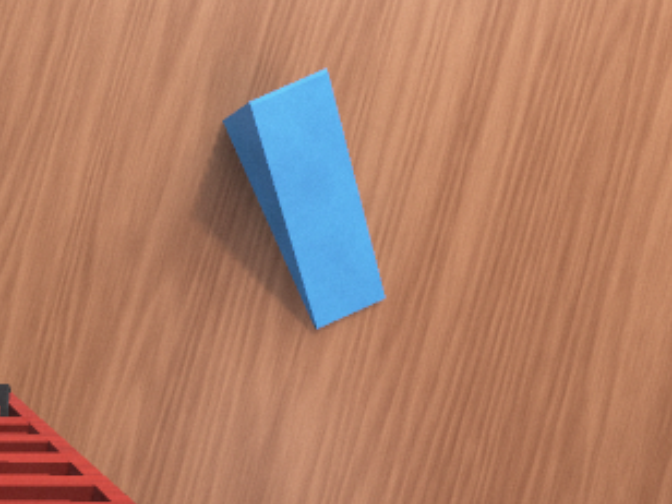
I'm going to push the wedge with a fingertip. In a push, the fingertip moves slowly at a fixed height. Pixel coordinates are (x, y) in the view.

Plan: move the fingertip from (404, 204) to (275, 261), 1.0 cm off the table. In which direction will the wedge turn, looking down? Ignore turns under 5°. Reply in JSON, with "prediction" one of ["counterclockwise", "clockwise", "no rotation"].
{"prediction": "clockwise"}
